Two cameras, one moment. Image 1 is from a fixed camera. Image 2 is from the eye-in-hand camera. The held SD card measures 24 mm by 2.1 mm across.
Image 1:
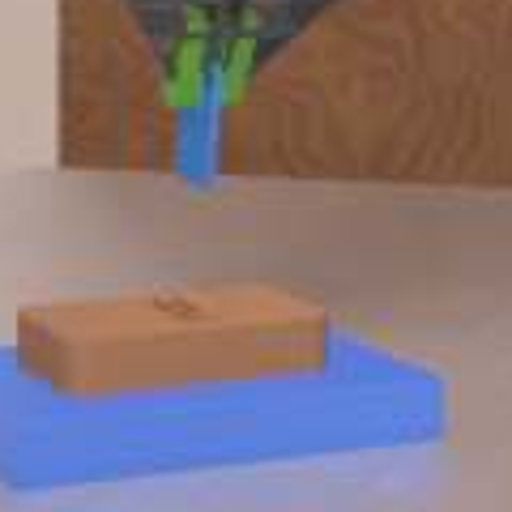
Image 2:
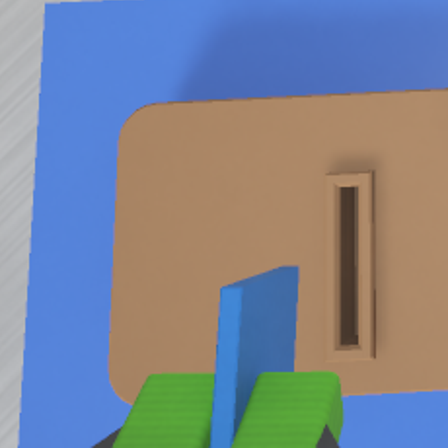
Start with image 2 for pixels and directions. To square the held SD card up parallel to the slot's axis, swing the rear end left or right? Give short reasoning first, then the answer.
Leading end at (286, 363)
30 mm back along its center line: (227, 413)
If it were straight, that would be at (201, 417)
The difference has a component of 25.7 px right
At about 10.3 px/mm, that's 25.7 / 10.3 = 2.5 mm
Its rear end leans asin(2.5 / 30) = 5° that way, so its leading end points left
Answer: Left
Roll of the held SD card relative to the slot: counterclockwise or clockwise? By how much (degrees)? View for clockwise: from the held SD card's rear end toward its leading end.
Clockwise, 3 degrees
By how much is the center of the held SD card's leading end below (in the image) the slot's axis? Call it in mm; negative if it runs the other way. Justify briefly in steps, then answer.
Leading end at (286, 363), slot at (348, 265)
Gap along the axis ≈ 33.5 mm
Pushed straight in, it lands at (343, 327)
Its miss has a component of 62.2 px down in the image
Scale that way ≈ 6.47 px/mm
Offset = 62.2 / 6.47 = 9.6 mm
Answer: 9.6
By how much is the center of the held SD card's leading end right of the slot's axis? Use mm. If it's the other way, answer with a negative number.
-0.2
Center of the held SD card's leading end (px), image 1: (194, 183)
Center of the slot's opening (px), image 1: (184, 304)
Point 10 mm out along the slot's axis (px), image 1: (183, 266)
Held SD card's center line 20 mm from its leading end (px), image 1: (199, 107)
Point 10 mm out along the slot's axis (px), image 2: (334, 270)
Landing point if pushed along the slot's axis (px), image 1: (194, 310)
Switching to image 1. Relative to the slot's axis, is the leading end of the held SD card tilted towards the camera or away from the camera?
Towards
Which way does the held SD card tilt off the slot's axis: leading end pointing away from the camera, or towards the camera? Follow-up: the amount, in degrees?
Towards, 2 degrees
